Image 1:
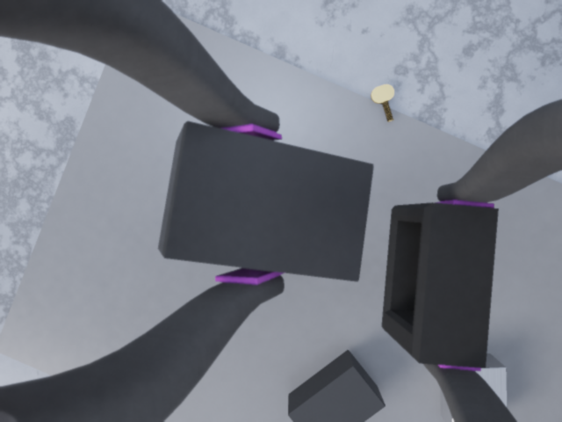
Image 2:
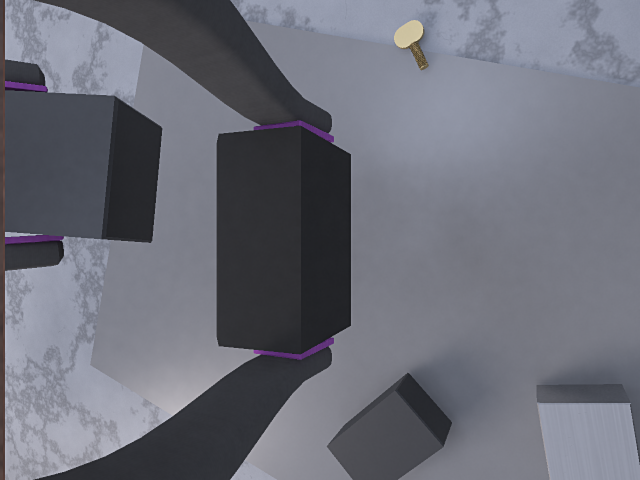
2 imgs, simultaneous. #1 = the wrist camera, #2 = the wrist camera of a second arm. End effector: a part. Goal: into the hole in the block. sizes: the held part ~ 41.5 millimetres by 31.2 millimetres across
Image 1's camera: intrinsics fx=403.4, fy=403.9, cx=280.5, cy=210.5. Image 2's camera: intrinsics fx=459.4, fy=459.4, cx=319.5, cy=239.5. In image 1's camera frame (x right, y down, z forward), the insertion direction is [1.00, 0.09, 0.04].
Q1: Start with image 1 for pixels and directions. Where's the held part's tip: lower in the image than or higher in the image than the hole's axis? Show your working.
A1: Tip at (346, 222), hole at (401, 269)
Gap along the axis ≈ 29.9 mm
Pushed straight in, it lands at (422, 229)
Its miss has a component of 41.4 px toward the top of the picture
Scale that way ≈ 2.44 px/mm
Offset = 41.4 / 2.44 = 17.0 mm
So: Higher
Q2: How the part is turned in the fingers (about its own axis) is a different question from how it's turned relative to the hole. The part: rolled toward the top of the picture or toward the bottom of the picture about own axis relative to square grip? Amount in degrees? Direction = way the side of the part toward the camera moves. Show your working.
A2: Across its tip, its midline runs from (339, 274) to (353, 171)
Square in the fingers, that would run from (338, 273) to (353, 171)
So it's rolled about 2° toward the top of the picture
So: Up, 2°
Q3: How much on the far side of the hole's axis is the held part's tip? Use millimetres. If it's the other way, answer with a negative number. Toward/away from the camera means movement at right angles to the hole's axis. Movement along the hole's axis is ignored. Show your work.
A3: Image 1: tip at (346, 222), hole at (401, 269)
Image 2: tip at (137, 176), hole at (249, 233)
Let g be the gap along the axis, d the offset away from image 1's camera, and s the offset downward in image 1
s ≈ -17.0 mm
In image 1 it looks 21.1 mm out along the axis: 0.94 g + 0.33 d + 0.02 s = 21.1
In image 2 it looks 35.5 mm out along the axis: 0.86 g - 0.5 d + 0.04 s = 35.5
Solving: g = 30.1 mm, d = -20.7 mm
So: -20.7
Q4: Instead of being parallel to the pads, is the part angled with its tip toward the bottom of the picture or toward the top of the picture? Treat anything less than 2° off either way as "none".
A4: Down
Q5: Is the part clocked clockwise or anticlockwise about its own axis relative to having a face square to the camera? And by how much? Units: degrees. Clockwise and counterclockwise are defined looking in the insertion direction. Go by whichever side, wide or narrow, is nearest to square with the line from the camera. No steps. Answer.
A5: Anticlockwise, 5°
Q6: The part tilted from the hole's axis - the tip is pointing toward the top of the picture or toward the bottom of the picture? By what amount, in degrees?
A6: Down, 3°
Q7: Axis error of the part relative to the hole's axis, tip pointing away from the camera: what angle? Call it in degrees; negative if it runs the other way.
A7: +17
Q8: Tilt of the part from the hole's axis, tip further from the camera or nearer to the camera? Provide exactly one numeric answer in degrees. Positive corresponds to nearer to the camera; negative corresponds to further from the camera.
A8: -17
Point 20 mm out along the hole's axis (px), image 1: (356, 265)
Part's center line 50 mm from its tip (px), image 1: (218, 200)
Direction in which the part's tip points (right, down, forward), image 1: [0.93, 0.16, 0.32]
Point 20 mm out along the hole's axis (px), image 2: (200, 234)
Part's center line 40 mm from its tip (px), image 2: (20, 169)
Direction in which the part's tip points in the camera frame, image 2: [0.99, 0.07, -0.09]
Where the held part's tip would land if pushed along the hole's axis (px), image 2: (216, 171)
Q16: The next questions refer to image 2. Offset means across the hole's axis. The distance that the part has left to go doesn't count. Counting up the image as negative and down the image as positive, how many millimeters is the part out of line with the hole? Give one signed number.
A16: -19.7 mm
